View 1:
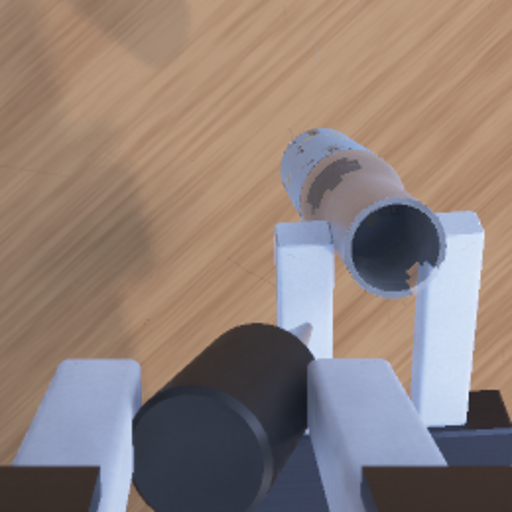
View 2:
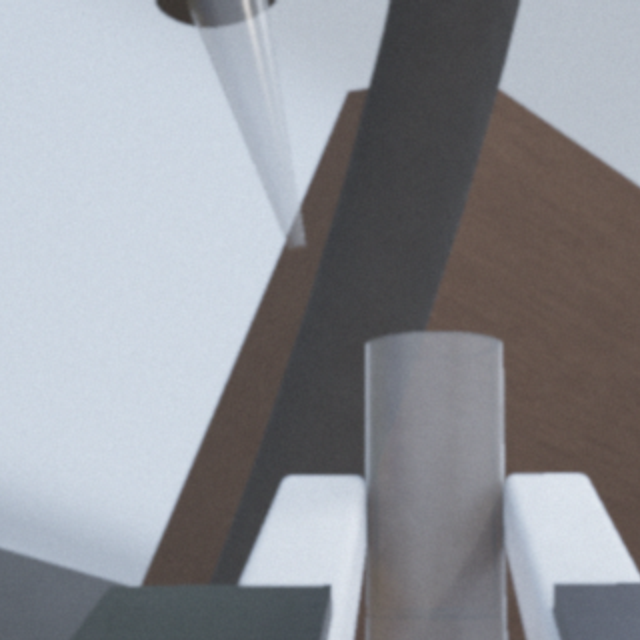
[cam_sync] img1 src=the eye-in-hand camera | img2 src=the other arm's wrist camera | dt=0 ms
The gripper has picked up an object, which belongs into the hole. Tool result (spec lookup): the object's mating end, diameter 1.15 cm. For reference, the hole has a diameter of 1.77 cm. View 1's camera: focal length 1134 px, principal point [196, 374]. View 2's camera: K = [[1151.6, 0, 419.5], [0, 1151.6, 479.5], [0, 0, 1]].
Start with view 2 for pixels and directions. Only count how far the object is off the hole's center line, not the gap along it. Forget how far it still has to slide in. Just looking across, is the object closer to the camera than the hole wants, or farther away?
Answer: closer

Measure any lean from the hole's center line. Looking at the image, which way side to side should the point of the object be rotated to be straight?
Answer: Left

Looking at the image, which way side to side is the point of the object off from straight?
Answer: Right

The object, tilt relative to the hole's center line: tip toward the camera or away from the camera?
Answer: toward
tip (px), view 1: [307, 328]
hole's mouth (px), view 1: [395, 248]
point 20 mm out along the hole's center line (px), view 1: [412, 266]
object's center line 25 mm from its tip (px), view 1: [279, 360]
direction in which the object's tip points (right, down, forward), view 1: [0.28, -0.26, 0.92]
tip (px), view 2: [297, 248]
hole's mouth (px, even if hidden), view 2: [433, 346]
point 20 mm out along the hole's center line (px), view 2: [432, 215]
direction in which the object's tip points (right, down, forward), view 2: [0.27, 0.96, -0.10]
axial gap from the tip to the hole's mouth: 11.4 mm
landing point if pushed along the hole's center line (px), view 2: [297, 329]
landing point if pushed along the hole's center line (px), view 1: [302, 314]
